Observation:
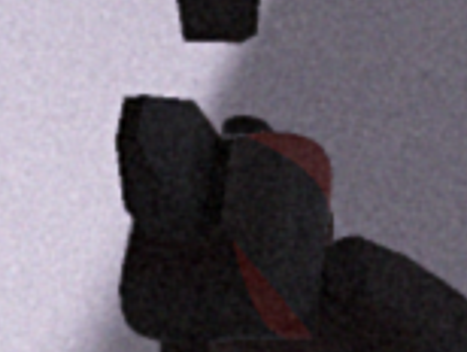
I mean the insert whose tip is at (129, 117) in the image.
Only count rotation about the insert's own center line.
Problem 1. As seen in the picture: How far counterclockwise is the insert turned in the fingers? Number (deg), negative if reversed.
-18

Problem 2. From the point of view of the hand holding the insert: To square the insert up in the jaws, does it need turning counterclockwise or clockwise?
Clockwise

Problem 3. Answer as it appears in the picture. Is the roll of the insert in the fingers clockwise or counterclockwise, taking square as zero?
Clockwise

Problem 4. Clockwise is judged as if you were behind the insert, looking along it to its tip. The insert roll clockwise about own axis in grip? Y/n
No

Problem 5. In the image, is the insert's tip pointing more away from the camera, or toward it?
Toward
